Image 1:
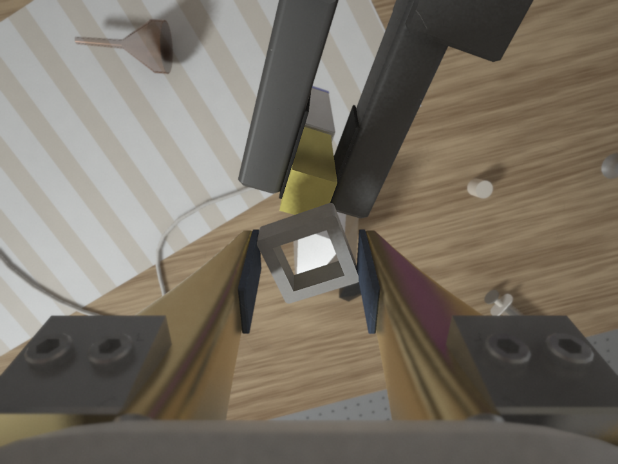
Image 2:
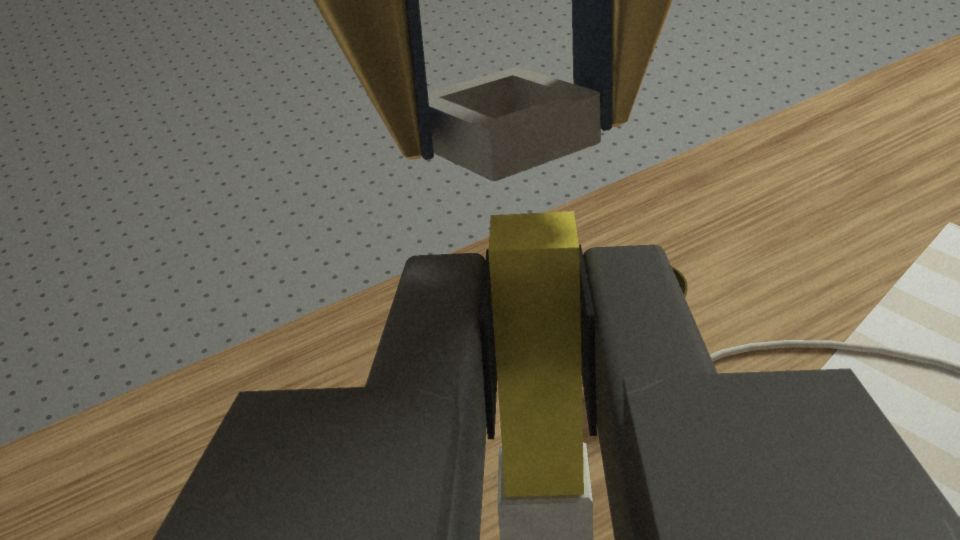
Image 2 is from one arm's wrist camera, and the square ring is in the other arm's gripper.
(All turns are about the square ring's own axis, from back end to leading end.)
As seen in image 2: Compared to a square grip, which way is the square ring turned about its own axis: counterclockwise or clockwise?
counterclockwise

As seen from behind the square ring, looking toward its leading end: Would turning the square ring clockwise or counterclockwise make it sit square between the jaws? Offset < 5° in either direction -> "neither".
clockwise

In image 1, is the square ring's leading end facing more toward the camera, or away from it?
away

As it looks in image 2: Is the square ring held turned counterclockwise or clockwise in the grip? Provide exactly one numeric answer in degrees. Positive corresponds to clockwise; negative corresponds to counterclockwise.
-20
